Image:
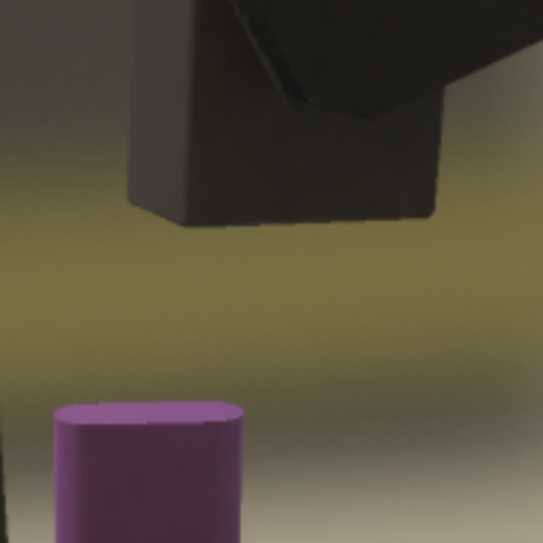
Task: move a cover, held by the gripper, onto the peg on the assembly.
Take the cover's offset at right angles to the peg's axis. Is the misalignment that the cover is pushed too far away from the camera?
Yes

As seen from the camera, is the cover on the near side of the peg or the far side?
far

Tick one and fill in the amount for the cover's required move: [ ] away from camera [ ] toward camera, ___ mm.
Toward camera, 1 mm

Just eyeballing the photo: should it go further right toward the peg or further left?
It should go further left.

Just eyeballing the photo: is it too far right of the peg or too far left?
It's too far right.

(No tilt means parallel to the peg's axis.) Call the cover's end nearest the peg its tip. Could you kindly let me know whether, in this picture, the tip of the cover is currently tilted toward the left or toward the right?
The tip is tilted toward the left.

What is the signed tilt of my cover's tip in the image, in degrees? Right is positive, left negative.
-1.6°
